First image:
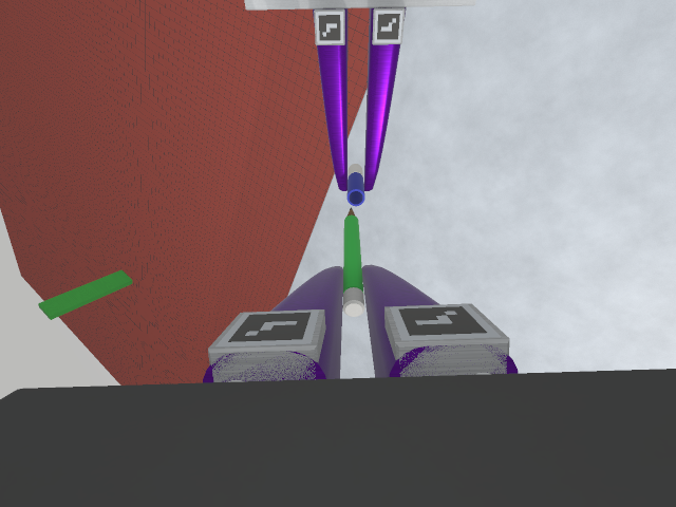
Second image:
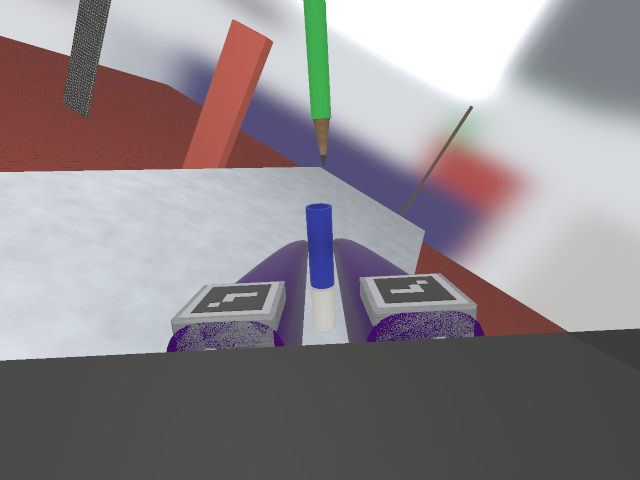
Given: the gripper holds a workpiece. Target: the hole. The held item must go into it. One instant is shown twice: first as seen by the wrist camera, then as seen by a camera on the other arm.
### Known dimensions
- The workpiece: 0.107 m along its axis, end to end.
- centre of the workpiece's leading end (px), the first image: [351, 208]
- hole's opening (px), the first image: [356, 197]
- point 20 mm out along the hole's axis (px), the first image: [356, 208]
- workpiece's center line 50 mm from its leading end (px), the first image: [352, 243]
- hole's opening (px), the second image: [318, 206]
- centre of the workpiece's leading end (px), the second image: [324, 166]
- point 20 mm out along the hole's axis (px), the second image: [316, 166]
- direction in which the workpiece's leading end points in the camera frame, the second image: [0.06, 0.94, 0.33]
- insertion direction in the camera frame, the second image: [0.05, 0.93, 0.35]
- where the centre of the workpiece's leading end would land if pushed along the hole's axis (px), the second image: [325, 206]
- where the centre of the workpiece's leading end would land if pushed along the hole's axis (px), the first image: [351, 198]
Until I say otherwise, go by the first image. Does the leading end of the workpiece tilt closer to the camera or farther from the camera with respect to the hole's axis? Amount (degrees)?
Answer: closer, 1 degree
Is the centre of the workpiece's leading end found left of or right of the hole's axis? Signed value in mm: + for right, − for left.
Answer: -3.6
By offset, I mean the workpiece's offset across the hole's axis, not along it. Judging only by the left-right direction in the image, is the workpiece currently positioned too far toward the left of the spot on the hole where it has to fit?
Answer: Yes
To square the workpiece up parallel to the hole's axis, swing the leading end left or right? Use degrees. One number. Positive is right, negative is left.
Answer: 1
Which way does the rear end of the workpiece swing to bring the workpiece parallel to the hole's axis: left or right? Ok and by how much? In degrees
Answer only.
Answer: left, 1 degree
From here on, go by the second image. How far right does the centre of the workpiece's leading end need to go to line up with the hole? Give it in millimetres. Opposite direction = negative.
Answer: -3.6
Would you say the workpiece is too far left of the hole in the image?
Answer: No
